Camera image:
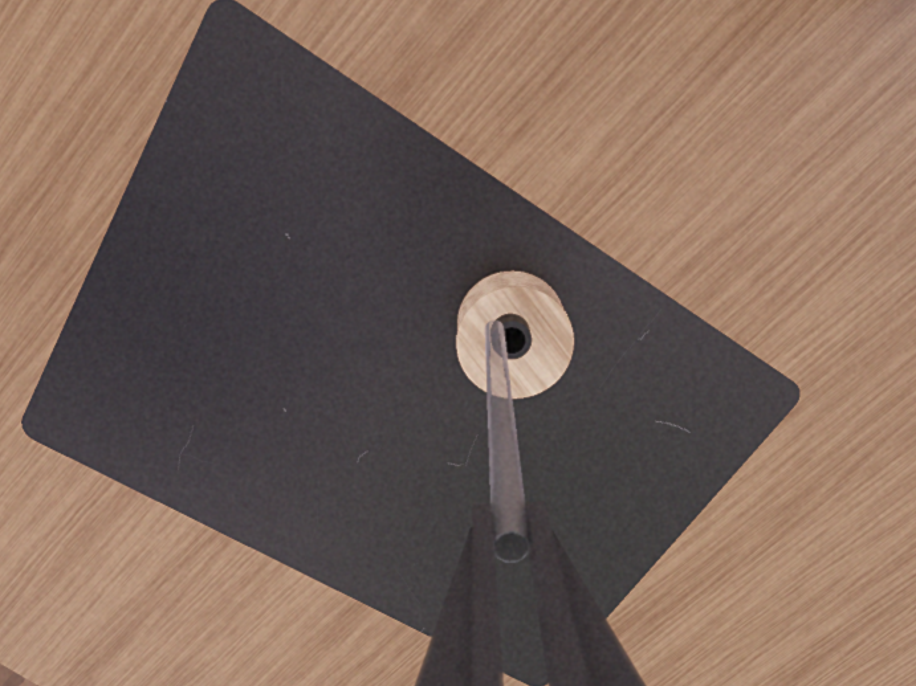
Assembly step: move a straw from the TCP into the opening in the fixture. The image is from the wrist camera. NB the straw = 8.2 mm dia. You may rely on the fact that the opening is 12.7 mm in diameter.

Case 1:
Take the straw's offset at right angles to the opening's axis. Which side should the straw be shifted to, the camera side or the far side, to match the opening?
The far side, 11 mm.

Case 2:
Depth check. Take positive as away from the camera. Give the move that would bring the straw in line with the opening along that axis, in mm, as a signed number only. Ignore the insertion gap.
+11

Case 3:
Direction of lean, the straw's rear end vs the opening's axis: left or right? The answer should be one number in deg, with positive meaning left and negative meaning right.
1

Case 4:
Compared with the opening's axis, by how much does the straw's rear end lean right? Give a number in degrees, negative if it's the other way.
-1

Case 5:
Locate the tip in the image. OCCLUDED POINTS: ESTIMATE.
x=494, y=329

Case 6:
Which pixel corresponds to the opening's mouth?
x=511, y=340

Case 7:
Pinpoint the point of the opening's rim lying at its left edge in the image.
x=498, y=342

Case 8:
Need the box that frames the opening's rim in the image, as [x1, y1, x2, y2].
[497, 327, 525, 353]

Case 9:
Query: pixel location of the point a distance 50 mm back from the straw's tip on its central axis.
x=497, y=369

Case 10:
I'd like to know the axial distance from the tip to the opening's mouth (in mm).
15 mm

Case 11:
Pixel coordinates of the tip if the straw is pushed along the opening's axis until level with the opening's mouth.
x=492, y=319
